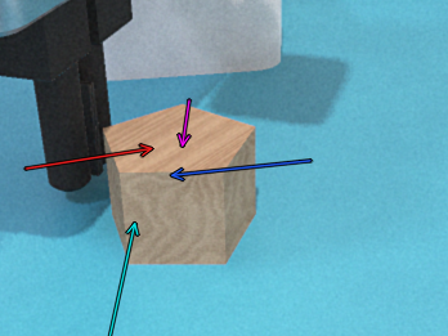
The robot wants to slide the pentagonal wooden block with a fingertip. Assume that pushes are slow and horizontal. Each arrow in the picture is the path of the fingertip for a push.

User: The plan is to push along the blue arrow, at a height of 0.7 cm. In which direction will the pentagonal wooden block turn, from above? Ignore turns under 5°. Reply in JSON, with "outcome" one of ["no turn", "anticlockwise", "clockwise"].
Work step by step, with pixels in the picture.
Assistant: The push goes from (310, 160) to (172, 175).
In the picture, it goes mostly left.
The center of mass is at (179, 184). Projected to the push's height, it's at (180, 207).
The push's line passes above the center of mass.
Pushing left, above the center of mass, turns it counterclockwise.
Answer: {"outcome": "anticlockwise"}
